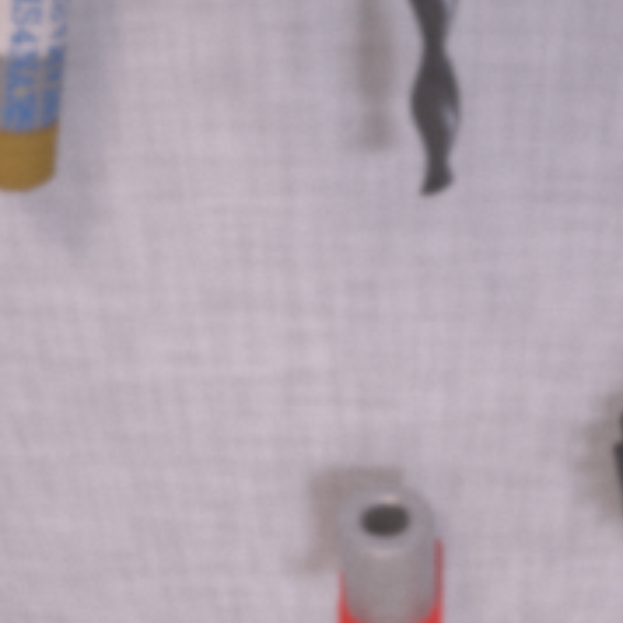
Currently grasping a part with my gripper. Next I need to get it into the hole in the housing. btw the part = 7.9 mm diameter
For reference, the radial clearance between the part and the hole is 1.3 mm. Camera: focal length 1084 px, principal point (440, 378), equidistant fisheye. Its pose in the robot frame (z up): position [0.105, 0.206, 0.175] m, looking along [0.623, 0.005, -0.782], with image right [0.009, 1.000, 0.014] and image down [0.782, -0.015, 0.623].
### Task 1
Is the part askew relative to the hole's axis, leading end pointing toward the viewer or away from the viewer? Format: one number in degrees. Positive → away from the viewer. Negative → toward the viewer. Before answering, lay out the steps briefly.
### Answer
If it were straight, the part would be seen about 62° from end-on
It's seen about 60° from end-on
Its tail end leans 62 - 60 = 2° toward the viewer, so its leading end points away from the viewer
Answer: 2

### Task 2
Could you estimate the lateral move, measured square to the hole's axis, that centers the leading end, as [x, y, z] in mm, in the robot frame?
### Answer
[0.0, -11.5, -6.1]

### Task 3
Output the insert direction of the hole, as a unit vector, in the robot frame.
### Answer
[1.00, 0.00, 0.00]

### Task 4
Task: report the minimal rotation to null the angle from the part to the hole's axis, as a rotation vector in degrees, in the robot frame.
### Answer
[0, -2, -1]

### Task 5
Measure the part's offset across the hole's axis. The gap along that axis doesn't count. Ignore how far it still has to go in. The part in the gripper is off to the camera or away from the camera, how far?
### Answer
To the camera, 6.5 mm.

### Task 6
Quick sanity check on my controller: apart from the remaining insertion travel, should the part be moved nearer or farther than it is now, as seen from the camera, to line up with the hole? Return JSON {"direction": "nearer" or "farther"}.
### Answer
{"direction": "farther"}

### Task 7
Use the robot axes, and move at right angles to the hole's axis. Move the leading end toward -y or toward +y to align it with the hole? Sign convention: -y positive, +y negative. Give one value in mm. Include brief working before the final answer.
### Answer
Move to the right ≈ -11.3 mm, along [0.00, 1.00, -0.03]
Move away from the viewer ≈ 6.5 mm, along [0.00, -0.03, -1.00]
y: -11.3 × 1.0 + 6.5 × -0.03 = -11.5 mm
Answer: 11.5

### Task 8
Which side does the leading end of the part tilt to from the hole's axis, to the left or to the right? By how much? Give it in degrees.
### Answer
Right, 1°

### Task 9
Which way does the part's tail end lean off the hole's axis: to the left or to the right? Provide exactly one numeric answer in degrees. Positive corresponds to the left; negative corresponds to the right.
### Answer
1
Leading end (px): (437, 186)
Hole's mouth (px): (385, 516)
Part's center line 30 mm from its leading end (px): (432, 8)
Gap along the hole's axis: 80.2 mm
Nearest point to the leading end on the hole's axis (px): (365, 169)
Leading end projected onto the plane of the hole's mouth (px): (441, 537)
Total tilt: 2°
